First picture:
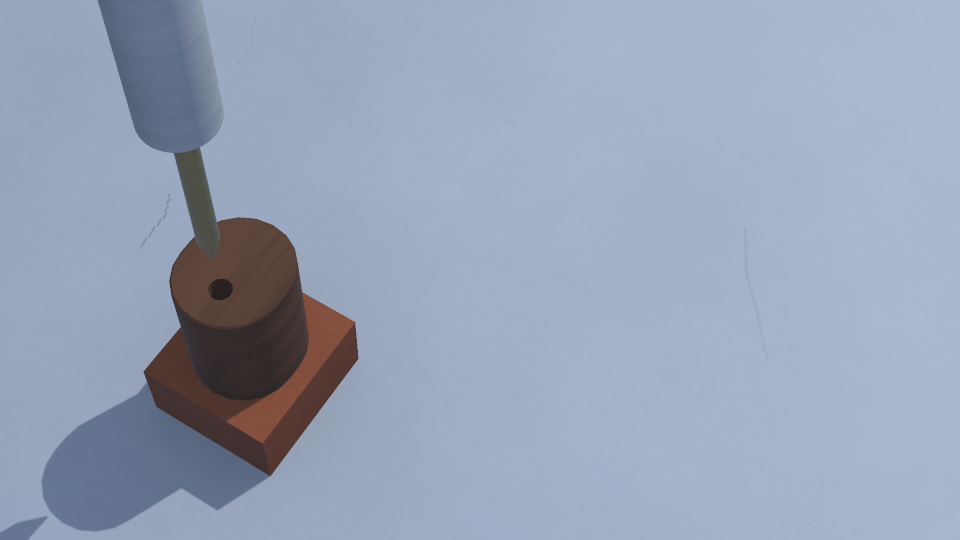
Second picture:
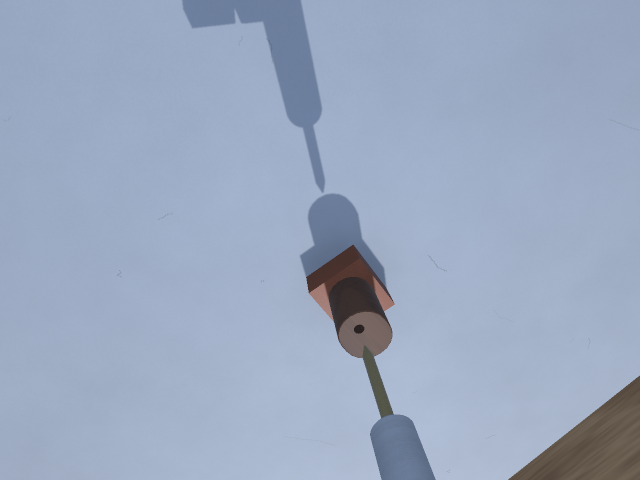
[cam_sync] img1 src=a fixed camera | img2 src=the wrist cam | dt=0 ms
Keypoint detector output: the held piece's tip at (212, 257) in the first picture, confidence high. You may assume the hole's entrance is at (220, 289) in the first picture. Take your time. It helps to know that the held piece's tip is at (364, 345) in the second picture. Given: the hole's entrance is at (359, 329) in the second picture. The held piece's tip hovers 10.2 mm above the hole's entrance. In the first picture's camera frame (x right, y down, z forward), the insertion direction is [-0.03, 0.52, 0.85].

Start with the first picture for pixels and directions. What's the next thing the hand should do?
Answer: It's lined up and straight, so slide it straight in.
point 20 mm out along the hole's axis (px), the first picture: (204, 224)
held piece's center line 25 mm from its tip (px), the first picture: (191, 168)
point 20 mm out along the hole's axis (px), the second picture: (370, 364)
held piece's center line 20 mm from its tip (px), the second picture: (377, 385)
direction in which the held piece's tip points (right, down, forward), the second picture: [-0.11, -0.39, 0.91]
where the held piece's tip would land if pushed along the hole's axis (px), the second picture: (358, 329)
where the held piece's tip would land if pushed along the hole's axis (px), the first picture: (220, 289)
